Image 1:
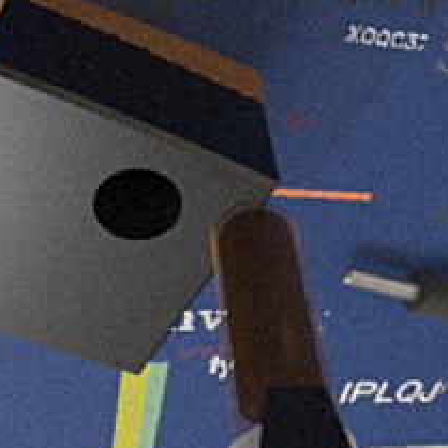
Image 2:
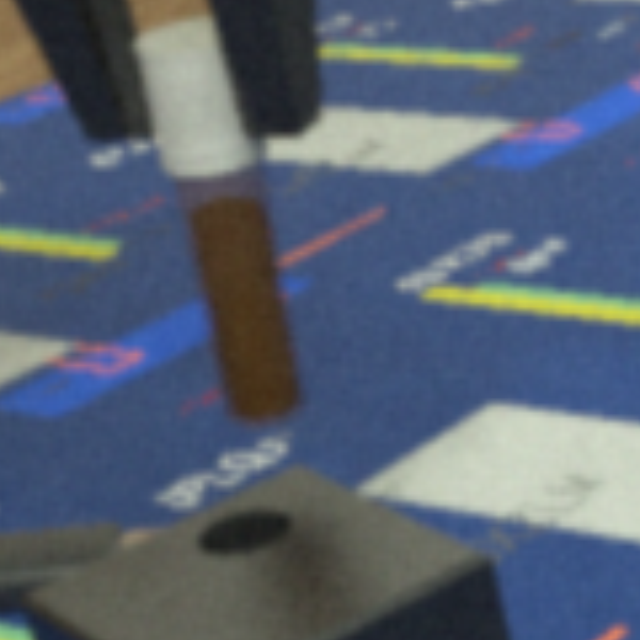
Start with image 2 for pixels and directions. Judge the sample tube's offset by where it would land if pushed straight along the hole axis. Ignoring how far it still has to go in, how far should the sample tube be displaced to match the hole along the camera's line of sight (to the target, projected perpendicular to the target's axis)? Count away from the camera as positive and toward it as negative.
-13 mm

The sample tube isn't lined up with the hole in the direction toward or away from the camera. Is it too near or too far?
Too far

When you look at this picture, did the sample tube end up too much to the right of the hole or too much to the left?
right

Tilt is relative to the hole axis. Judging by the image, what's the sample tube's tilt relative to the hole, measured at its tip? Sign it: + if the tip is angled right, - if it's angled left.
-3°
